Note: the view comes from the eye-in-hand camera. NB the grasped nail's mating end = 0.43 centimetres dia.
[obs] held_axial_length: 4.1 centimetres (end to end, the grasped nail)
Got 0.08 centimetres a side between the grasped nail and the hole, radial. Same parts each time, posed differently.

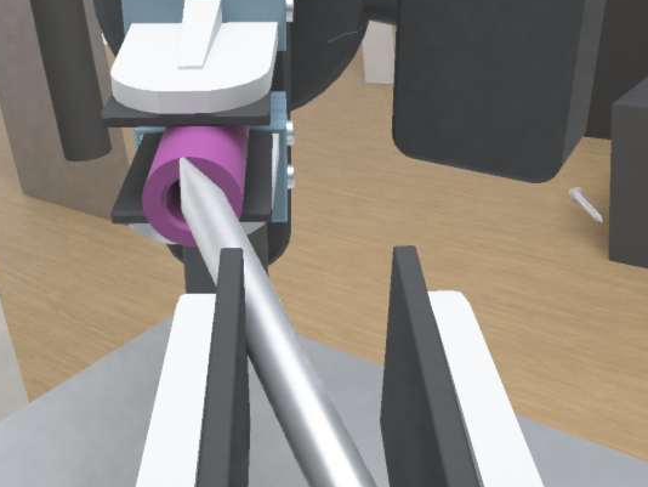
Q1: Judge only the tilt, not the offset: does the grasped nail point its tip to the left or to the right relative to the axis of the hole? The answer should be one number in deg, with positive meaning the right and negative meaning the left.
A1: -27

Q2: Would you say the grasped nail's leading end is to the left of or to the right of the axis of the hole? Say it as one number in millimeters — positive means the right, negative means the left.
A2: -2.0

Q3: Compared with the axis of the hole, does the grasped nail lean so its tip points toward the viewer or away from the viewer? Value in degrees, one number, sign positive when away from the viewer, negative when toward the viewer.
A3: -13
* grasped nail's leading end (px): [182, 159]
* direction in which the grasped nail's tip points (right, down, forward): [-0.39, -0.64, 0.66]

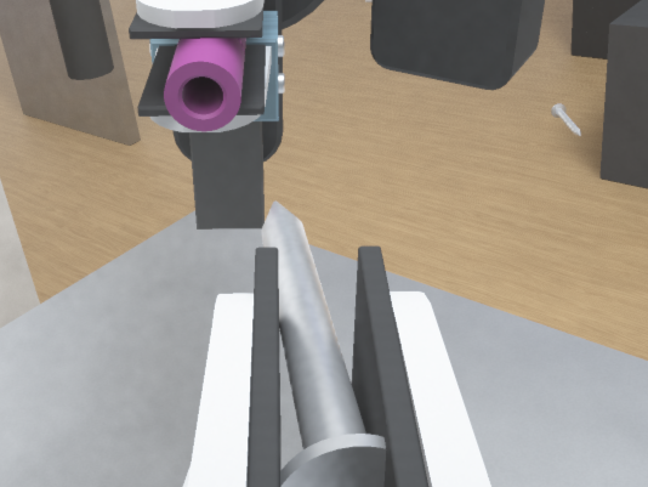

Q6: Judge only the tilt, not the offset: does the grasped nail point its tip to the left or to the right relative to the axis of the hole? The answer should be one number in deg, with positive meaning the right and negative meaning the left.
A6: -6

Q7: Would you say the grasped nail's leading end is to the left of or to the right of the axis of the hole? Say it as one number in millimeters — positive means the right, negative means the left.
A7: 10.0

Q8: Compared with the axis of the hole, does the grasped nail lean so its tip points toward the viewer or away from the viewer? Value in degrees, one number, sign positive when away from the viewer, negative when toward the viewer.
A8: 7
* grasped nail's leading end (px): [275, 203]
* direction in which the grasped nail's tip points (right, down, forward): [-0.11, -0.41, 0.91]

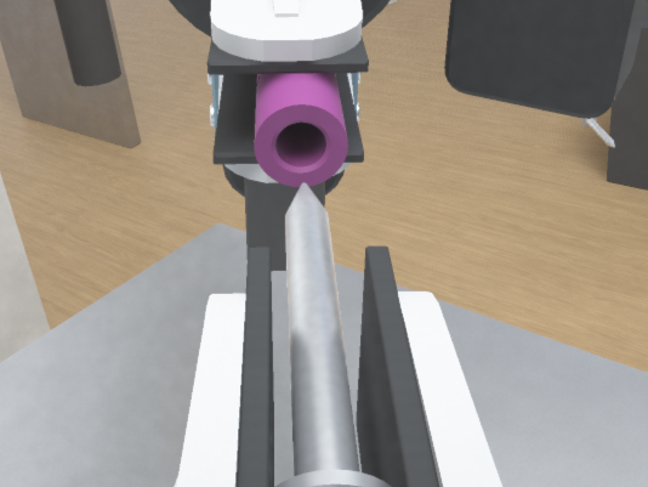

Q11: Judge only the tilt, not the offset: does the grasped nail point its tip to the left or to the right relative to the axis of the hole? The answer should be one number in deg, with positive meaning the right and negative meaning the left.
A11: 0

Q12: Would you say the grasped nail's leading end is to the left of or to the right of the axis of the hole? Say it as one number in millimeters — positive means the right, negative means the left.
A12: 0.0

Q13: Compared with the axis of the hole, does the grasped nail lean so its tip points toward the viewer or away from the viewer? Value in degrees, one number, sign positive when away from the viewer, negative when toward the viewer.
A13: 0
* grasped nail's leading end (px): [304, 185]
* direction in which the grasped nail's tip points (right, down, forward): [-0.01, -0.50, 0.86]

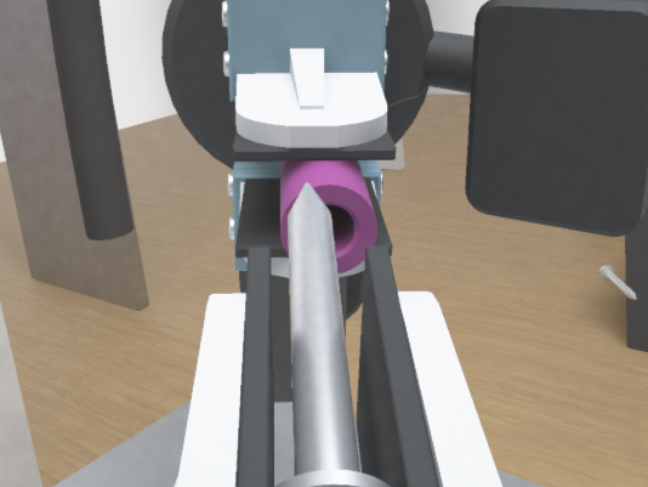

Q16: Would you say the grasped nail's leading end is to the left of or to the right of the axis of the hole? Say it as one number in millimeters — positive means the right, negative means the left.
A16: -1.7

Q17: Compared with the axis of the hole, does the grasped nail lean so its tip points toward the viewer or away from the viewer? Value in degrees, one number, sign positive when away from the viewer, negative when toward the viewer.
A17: -12
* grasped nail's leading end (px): [307, 185]
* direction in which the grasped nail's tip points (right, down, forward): [-0.01, -0.50, 0.86]

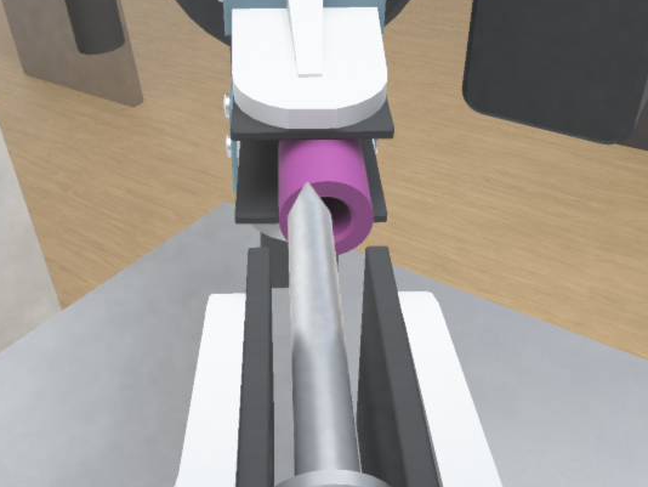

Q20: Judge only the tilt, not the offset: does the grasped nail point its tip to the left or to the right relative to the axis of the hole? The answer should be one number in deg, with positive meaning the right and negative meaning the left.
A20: 0

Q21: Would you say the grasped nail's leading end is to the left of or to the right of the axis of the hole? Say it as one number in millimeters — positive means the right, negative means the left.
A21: -1.8

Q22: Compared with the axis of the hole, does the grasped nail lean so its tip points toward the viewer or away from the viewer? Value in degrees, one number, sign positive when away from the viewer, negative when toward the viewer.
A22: 3
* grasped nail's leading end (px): [307, 185]
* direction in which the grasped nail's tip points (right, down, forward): [-0.01, -0.50, 0.86]
